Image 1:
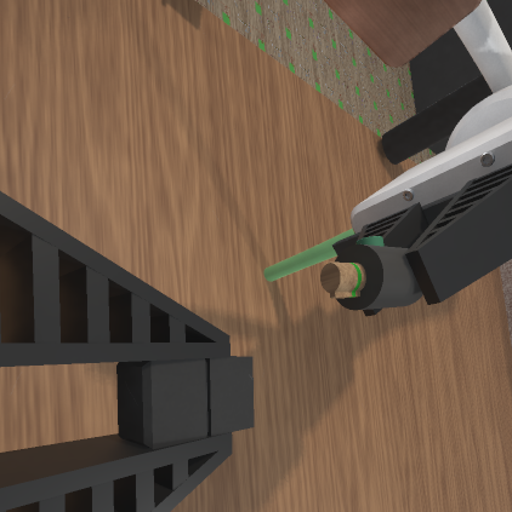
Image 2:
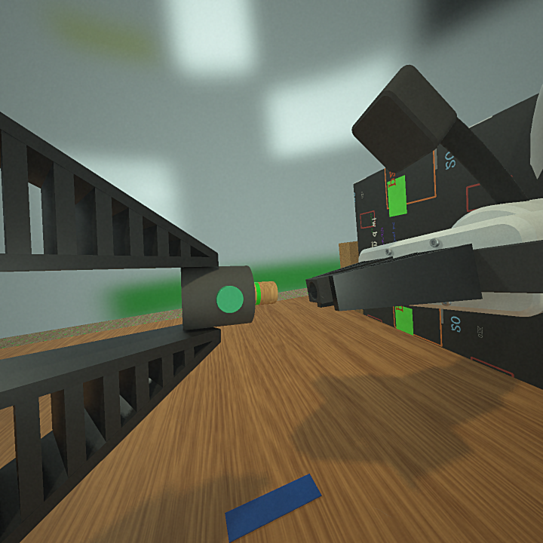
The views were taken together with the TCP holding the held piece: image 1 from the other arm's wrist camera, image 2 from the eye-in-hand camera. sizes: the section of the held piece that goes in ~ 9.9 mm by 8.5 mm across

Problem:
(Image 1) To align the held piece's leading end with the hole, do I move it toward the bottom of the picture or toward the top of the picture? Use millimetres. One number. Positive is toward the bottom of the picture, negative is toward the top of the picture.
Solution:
28.8

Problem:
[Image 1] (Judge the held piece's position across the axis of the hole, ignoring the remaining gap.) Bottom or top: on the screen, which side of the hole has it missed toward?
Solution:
top
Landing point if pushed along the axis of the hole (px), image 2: x=339, y=279

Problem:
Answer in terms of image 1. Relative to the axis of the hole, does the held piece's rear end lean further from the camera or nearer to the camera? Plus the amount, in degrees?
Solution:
7° nearer

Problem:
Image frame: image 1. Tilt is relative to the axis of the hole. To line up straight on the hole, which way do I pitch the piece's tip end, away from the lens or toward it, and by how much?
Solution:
Toward the lens, 7°
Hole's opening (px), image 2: x=312, y=290
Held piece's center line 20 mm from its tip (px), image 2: x=221, y=295
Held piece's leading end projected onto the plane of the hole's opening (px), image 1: x=249, y=262
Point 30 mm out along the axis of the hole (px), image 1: x=321, y=379
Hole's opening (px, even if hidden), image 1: x=236, y=389
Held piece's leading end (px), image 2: x=274, y=292

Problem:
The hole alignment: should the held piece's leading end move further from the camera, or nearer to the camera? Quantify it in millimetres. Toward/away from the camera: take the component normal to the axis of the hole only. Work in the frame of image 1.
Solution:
3.6 mm further

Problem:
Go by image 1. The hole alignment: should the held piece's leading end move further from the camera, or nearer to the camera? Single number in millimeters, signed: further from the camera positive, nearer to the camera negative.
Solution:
3.6
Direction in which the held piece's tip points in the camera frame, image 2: [0.94, -0.03, 0.34]
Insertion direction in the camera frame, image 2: [0.95, -0.17, 0.25]
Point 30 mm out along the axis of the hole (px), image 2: x=257, y=302
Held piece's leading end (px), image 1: x=330, y=277
